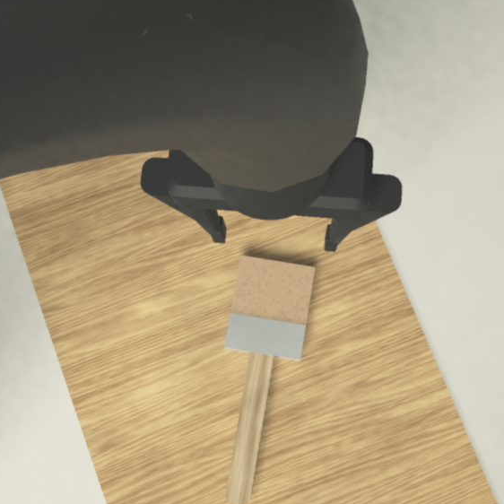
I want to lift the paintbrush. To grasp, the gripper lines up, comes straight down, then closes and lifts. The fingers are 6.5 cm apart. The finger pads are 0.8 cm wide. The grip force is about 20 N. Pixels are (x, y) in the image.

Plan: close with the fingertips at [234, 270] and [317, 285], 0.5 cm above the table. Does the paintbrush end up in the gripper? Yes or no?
Yes
